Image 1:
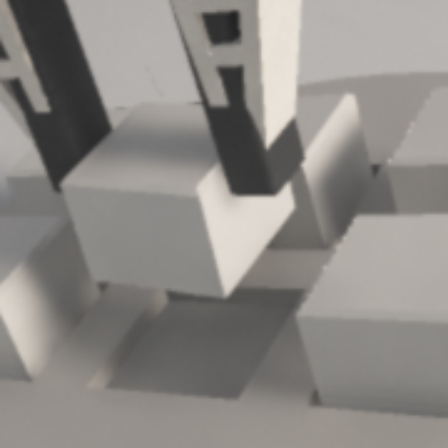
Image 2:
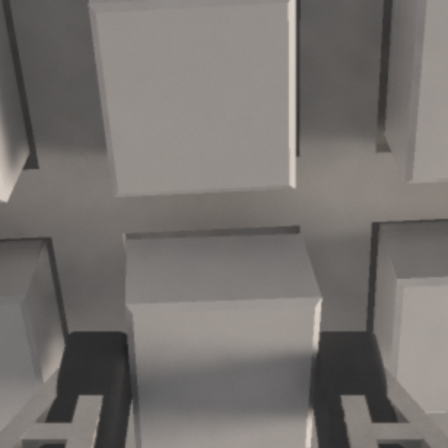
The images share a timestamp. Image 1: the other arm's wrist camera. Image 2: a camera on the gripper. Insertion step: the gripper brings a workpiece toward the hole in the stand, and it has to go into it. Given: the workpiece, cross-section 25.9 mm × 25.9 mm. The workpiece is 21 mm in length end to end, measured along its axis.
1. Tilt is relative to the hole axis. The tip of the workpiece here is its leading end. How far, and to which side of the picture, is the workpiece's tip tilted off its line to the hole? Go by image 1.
3.3° to the left

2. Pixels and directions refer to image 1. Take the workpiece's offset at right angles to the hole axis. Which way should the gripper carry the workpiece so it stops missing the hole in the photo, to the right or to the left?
It should carry it to the left.

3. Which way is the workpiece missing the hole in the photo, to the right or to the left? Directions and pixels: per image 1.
It's missing it to the right.

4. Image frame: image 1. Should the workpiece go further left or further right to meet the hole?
left

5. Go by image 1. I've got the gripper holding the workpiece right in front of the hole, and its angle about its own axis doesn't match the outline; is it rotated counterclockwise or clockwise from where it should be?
It's rotated 2.9° clockwise from where it should be.

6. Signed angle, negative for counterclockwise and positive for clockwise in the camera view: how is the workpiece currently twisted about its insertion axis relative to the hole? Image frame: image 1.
2.9°

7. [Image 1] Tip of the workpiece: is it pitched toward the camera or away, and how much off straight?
Away, 2.6°

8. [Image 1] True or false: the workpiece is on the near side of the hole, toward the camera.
False

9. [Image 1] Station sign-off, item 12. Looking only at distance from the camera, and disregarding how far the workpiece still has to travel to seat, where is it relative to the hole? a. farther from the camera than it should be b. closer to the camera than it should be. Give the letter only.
a

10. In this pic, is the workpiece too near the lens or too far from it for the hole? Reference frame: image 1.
Too far
